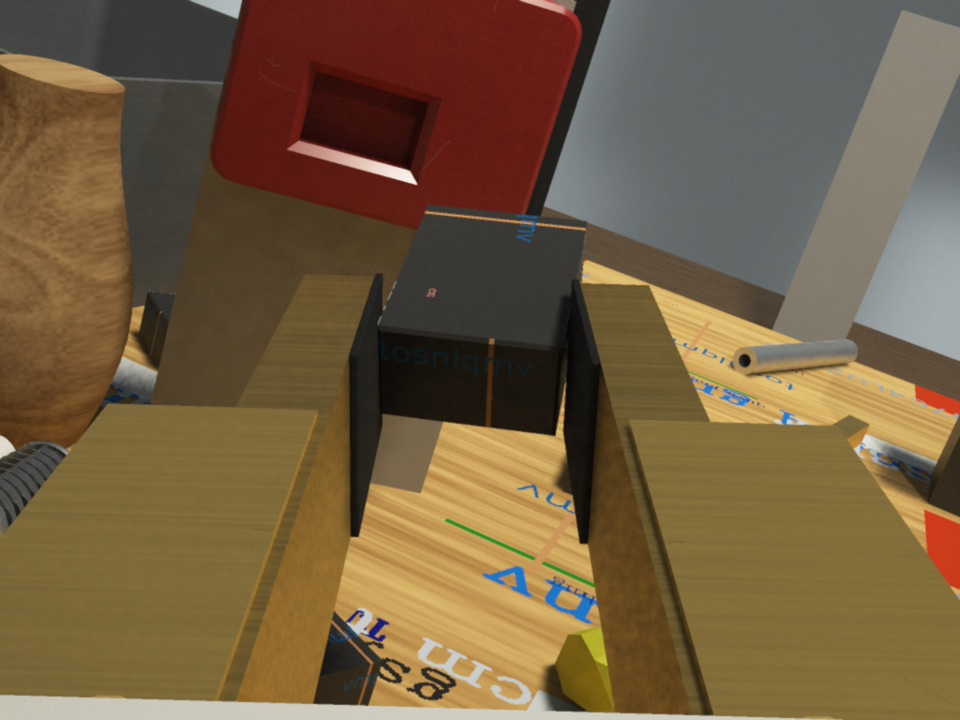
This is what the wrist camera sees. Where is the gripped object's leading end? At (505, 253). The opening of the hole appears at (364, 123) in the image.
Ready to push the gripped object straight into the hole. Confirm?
No. Tilt the gripped object's tail end 17° to the right and 14° toward the top of the picture, pivoting on its leading end. Turn it 15° clockwise, as seen from its tail end. Shift the gripped object 17.5 mm to the left and 4.8 mm toward the top of the picture. Then push it straight in.
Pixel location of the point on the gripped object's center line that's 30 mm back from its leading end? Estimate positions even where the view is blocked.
(470, 372)
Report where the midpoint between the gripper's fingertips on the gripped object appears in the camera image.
(474, 354)
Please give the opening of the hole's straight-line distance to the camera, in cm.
24.9 cm
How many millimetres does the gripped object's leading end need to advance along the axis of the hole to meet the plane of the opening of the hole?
Can't tell exactly from nearly end-on: roughly 57 to 83 mm. A side view would settle it.
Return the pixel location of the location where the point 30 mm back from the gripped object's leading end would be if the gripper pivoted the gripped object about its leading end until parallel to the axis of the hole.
(541, 322)
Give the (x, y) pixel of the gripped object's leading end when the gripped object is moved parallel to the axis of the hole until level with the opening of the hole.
(450, 144)
